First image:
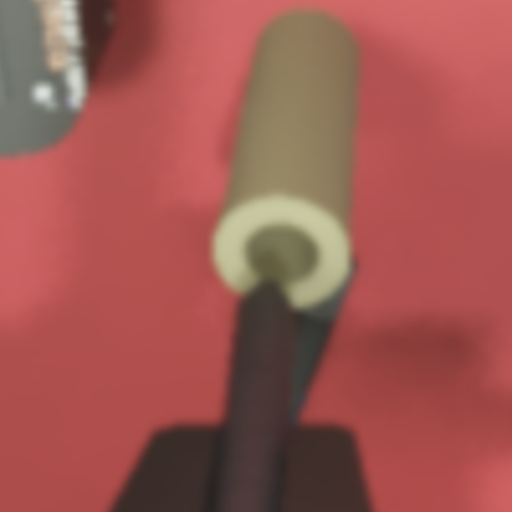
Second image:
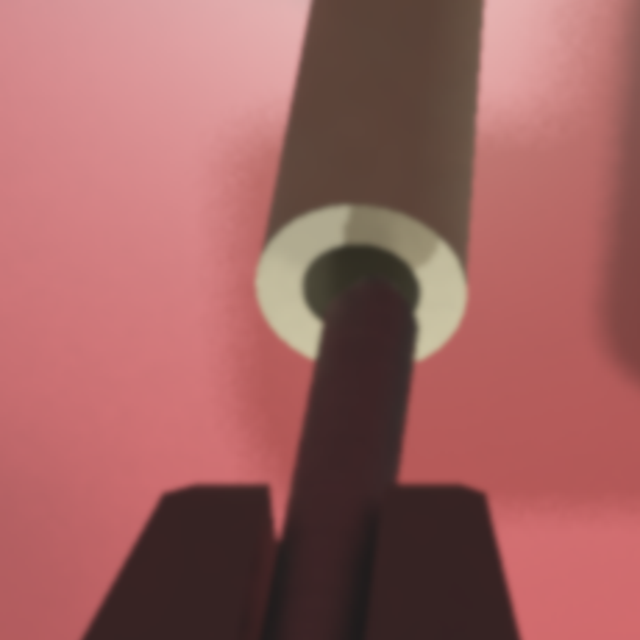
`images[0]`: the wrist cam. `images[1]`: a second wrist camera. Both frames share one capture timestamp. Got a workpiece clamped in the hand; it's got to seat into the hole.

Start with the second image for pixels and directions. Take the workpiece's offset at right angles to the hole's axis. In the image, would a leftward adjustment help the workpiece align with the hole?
Yes

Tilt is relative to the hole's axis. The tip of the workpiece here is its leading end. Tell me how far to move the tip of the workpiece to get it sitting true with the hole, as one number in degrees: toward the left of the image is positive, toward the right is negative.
2°

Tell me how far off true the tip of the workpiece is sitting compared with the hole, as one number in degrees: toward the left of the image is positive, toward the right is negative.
-2°

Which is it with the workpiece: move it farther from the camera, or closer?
Move it farther from the camera, 2.5 mm.

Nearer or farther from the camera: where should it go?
farther
